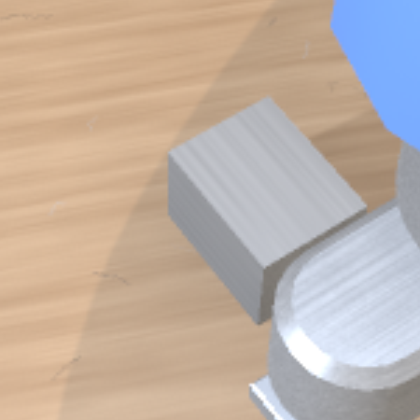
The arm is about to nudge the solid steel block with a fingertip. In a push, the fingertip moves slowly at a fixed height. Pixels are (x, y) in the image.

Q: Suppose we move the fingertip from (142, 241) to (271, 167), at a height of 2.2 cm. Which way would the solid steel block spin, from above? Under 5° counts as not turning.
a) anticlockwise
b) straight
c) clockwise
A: c
